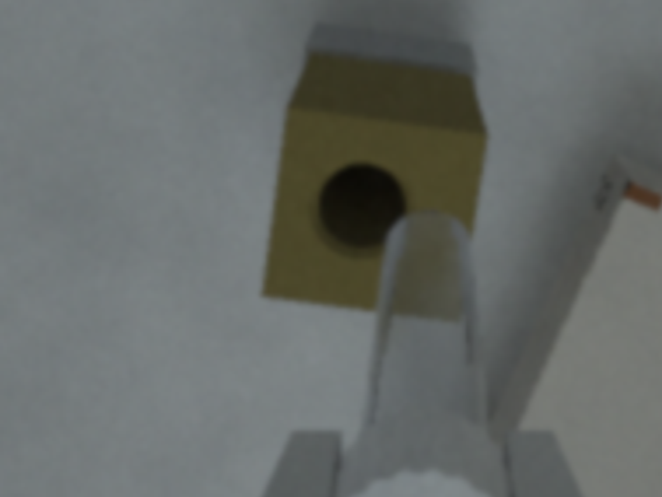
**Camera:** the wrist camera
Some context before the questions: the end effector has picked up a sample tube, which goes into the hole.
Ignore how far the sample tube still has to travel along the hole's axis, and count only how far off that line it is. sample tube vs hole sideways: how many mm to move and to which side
9.9 mm, left
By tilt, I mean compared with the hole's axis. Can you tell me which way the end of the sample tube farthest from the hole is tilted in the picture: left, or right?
Left
